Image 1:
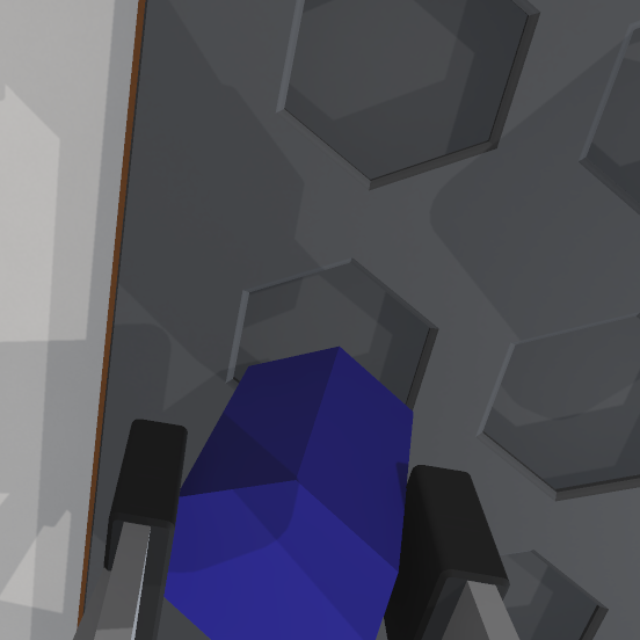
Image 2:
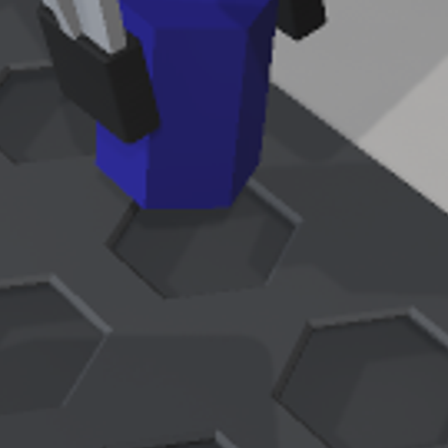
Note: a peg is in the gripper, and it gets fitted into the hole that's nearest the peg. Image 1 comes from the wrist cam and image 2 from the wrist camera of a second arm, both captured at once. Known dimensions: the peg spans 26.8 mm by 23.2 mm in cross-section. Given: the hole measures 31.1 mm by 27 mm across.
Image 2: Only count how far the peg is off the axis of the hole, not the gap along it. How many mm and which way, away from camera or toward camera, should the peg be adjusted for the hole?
4.5 mm toward the camera.

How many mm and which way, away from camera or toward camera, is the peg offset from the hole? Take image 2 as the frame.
4.5 mm away from the camera.

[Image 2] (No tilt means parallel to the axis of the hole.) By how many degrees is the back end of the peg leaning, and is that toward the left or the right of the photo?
7.6°, toward the right.

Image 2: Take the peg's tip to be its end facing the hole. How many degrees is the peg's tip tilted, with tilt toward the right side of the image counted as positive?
-7.6°

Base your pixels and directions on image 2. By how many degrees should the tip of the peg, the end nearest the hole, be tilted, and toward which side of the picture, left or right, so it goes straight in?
7.6° to the right

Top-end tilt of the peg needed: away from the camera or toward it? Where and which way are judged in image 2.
The top end needs tilting 2.1° toward the camera.

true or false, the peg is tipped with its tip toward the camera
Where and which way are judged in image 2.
true

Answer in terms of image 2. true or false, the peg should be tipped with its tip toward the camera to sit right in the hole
false

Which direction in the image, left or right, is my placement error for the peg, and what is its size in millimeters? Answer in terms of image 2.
Left, 3.2 mm

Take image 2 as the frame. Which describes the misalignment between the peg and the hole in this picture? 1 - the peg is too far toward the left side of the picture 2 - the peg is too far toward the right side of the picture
1
